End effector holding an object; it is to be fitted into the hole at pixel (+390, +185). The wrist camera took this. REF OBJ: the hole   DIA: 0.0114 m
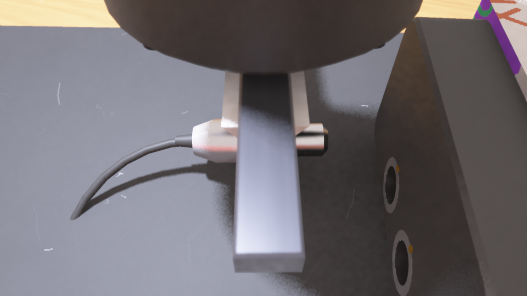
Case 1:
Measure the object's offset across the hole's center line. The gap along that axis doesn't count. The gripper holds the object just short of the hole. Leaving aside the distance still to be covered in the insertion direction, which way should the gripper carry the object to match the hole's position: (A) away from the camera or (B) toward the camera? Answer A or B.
B
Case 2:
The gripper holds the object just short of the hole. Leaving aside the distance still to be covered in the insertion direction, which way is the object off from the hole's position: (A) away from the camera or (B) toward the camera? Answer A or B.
A
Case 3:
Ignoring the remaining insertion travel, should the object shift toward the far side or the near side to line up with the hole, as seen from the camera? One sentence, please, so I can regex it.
It should shift toward the near side.
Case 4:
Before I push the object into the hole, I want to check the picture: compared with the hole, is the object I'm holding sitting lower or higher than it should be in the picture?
higher
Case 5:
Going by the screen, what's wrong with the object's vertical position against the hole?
It's high
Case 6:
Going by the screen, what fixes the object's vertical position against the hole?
Bring it lower
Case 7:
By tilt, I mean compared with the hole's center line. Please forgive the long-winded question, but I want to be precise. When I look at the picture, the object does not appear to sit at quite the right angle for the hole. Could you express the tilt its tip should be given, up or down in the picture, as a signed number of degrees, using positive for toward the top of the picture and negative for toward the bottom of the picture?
-4°
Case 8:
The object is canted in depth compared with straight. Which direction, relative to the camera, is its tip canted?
Away from the camera
